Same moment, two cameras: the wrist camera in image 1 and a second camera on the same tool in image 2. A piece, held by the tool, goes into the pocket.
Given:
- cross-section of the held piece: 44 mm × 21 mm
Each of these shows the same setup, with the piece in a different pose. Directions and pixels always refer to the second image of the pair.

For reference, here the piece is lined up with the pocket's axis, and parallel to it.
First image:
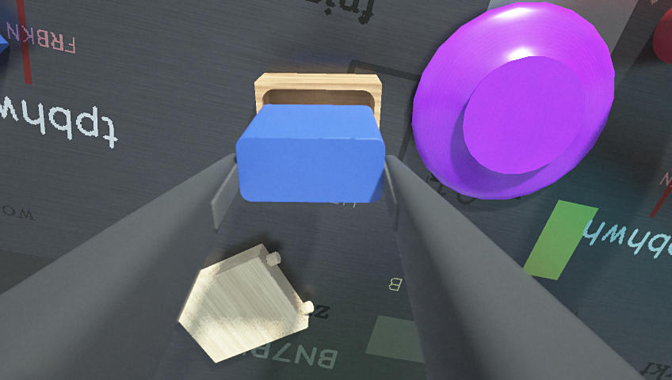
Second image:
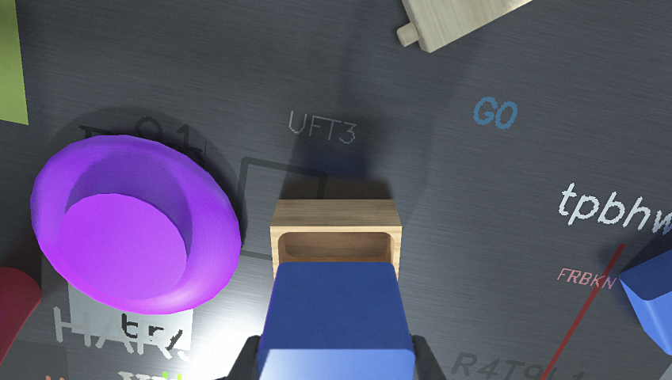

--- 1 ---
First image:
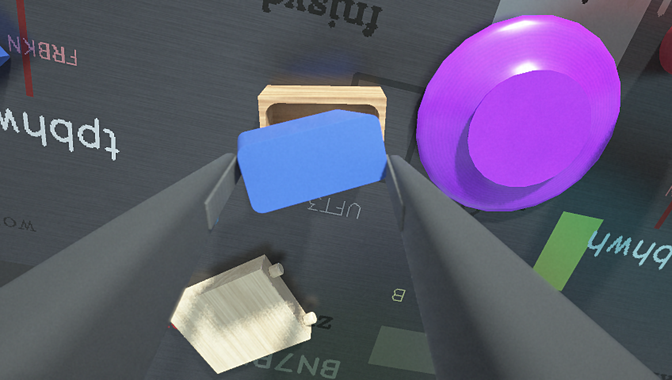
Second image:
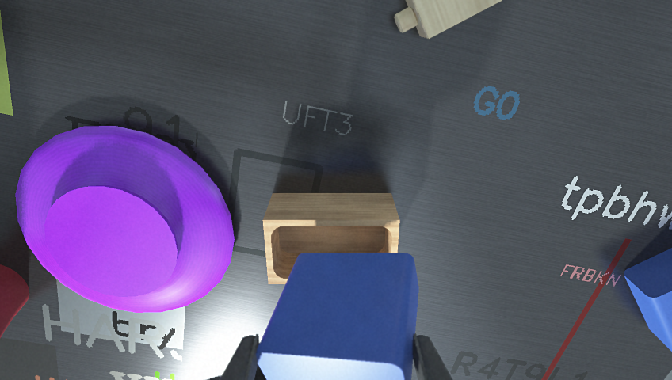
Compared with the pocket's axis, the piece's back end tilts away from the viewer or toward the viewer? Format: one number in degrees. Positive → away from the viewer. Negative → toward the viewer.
11
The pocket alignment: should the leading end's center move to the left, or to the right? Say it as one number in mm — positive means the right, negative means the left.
-10
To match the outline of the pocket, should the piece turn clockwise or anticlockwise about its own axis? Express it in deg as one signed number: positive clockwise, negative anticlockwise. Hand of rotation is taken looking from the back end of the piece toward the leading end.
12
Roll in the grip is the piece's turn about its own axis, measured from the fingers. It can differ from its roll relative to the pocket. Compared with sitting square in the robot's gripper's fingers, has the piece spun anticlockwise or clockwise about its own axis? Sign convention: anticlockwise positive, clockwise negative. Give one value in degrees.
13
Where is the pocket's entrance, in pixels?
[331, 253]
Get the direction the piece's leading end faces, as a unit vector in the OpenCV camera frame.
[0.23, -0.57, 0.79]
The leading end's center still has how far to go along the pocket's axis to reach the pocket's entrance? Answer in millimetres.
15 mm

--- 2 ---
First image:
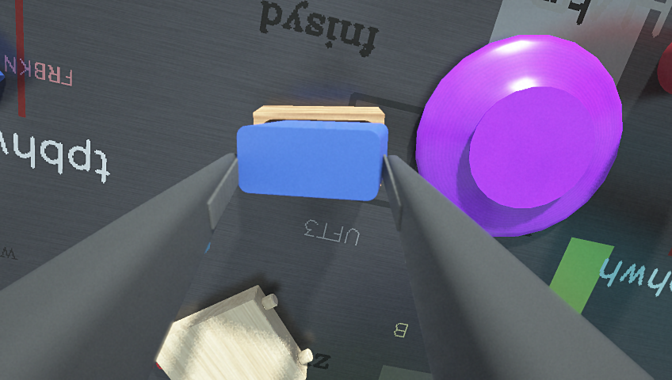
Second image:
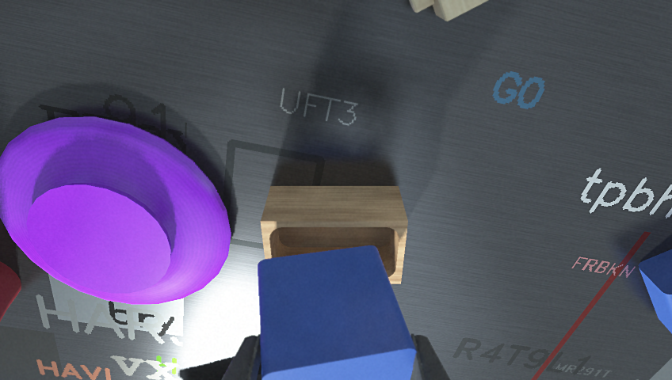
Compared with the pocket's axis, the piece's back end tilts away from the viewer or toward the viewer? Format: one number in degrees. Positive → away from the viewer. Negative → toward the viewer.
6
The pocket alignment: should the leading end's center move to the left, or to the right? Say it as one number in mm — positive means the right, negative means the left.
6
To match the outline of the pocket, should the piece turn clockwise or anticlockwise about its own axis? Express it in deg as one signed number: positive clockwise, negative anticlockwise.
0
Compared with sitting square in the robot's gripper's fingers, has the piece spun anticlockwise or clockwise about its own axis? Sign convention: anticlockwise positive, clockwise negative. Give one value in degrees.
-1
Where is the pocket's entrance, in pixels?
[334, 254]
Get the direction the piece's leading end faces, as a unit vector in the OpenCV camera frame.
[-0.19, -0.59, 0.79]
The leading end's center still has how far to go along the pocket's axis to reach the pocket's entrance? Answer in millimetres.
7 mm

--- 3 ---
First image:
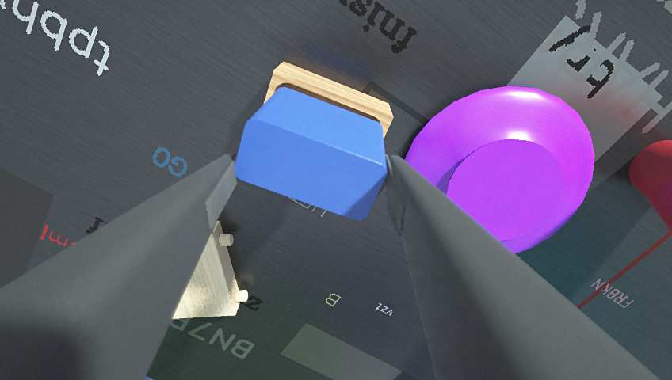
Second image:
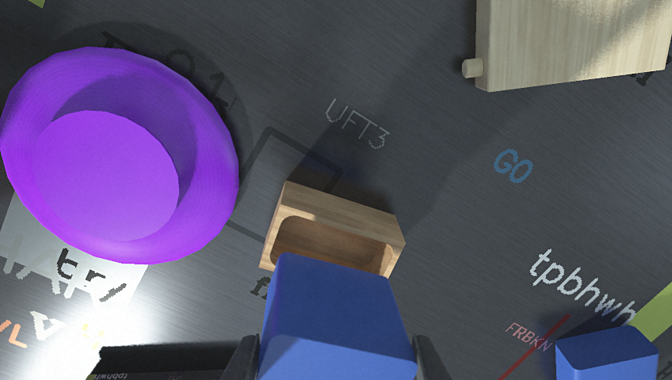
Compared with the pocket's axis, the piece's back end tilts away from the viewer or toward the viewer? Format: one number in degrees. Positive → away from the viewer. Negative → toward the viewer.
-1
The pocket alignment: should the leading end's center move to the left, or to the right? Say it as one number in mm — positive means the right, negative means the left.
2
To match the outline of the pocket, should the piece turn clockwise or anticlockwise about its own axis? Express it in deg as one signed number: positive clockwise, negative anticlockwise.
1
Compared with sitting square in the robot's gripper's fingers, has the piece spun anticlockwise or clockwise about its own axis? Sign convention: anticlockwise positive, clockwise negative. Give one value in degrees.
-19
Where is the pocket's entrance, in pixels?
[331, 255]
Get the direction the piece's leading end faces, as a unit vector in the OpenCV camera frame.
[-0.08, -0.38, 0.92]
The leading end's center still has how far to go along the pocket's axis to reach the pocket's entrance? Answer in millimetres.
16 mm

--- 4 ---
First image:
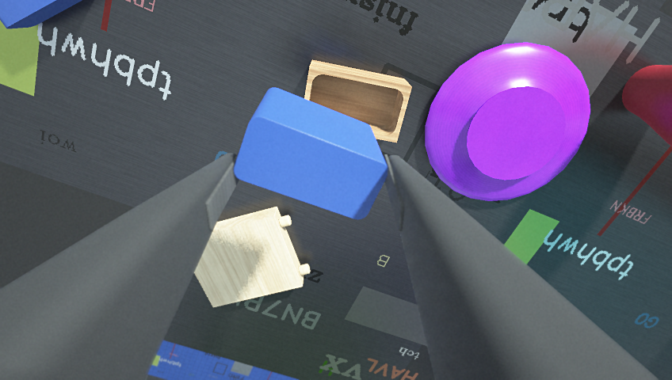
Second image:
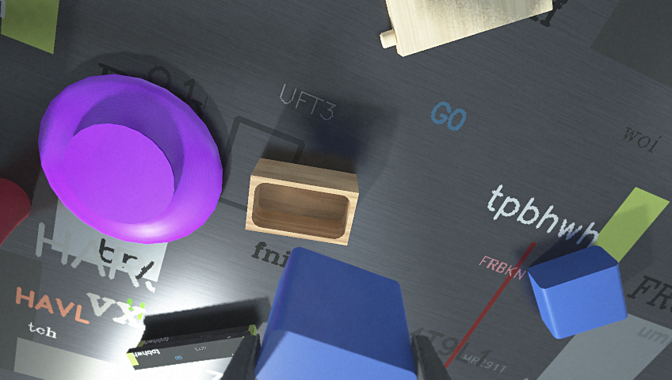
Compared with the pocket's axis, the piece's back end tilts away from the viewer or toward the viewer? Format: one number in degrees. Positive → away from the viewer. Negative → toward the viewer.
0
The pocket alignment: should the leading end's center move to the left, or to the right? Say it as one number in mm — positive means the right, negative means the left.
-19
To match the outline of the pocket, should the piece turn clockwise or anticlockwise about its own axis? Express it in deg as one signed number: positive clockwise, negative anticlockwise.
-11
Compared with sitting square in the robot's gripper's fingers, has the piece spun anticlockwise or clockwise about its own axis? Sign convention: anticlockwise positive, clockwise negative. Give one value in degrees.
-22
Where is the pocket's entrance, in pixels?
[300, 211]
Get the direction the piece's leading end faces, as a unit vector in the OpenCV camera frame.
[0.04, -0.40, 0.92]
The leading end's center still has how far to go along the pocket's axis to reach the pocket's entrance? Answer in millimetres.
56 mm
